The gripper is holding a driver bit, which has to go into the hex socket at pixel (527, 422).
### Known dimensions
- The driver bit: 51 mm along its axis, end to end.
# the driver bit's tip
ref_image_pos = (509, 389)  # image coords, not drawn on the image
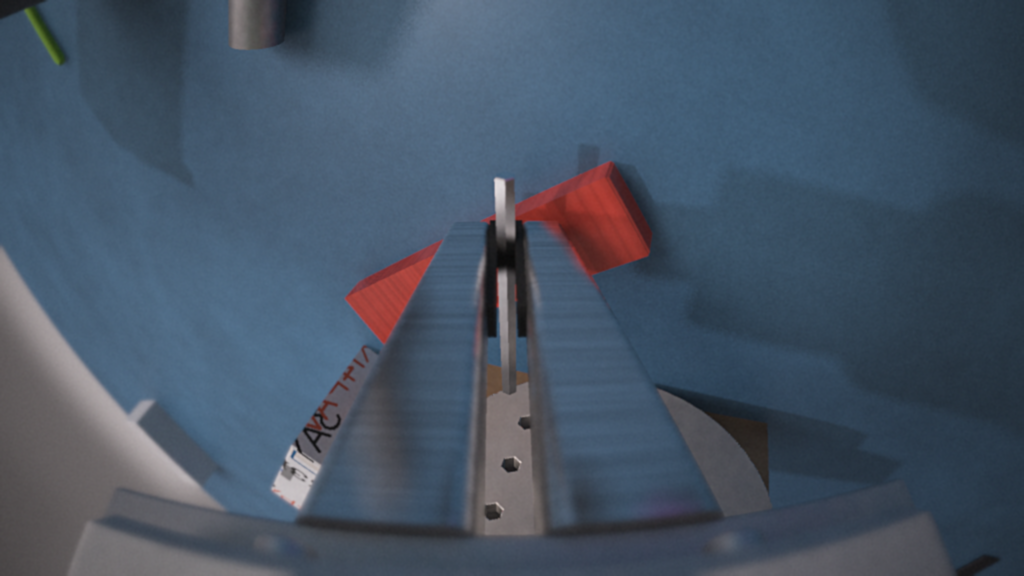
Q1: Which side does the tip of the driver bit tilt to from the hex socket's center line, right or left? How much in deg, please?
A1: 1° right
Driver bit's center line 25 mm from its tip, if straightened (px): (508, 303)
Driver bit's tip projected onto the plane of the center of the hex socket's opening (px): (509, 409)
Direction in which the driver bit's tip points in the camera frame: [0.01, 0.78, 0.63]
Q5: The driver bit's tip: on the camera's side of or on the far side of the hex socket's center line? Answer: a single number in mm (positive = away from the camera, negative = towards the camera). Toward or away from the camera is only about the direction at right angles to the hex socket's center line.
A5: 3
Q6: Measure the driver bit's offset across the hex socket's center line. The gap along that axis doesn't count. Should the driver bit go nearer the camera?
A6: Yes
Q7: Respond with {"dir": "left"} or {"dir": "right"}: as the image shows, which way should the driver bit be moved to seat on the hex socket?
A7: {"dir": "right"}
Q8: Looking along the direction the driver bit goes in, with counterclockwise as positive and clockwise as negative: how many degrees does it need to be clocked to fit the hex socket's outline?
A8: -19°
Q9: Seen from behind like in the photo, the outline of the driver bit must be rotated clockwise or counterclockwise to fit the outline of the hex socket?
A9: clockwise
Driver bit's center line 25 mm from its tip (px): (507, 303)
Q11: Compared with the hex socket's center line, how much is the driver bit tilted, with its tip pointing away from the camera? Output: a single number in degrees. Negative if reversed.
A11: 0
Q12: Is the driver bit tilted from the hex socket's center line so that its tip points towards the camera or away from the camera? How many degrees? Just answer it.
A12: 0°
